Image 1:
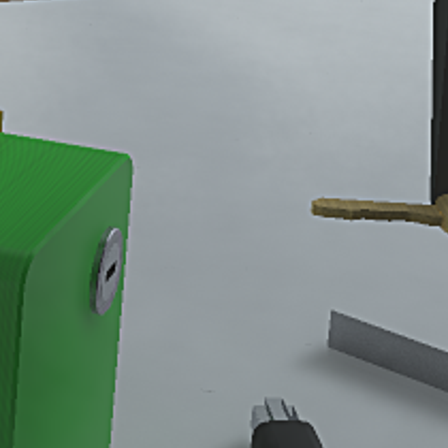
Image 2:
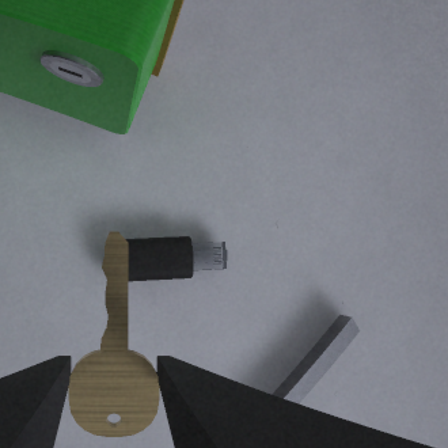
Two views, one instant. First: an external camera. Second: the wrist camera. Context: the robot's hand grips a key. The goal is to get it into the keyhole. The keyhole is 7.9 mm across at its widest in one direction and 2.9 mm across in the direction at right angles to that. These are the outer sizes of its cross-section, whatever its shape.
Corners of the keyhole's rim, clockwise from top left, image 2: [58, 66], [82, 74], [82, 78], [58, 69]
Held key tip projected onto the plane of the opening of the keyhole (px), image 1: [149, 180]
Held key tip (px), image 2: [114, 231]
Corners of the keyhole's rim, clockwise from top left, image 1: [116, 259], [115, 271], [105, 283], [106, 271]
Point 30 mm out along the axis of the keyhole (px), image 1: [234, 294]
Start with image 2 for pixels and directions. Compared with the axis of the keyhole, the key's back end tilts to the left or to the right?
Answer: Right
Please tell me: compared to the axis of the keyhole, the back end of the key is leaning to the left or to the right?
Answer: Right
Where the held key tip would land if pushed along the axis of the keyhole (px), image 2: [167, 92]
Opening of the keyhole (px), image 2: [70, 72]
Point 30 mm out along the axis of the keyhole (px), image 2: [32, 161]
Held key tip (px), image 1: [312, 207]
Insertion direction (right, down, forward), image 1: [-0.97, -0.14, 0.22]
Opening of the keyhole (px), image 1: [110, 271]
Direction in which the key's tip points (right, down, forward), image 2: [0.00, -1.00, 0.00]
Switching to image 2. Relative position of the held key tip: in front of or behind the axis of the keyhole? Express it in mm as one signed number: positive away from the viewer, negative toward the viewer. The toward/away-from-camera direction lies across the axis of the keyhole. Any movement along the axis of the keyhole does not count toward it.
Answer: -15.9
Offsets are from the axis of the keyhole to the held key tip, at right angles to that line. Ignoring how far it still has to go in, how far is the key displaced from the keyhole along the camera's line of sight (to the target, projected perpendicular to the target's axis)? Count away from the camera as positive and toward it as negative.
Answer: -15.9 mm
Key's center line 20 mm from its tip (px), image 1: [391, 212]
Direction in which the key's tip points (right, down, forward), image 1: [-0.99, -0.08, -0.15]
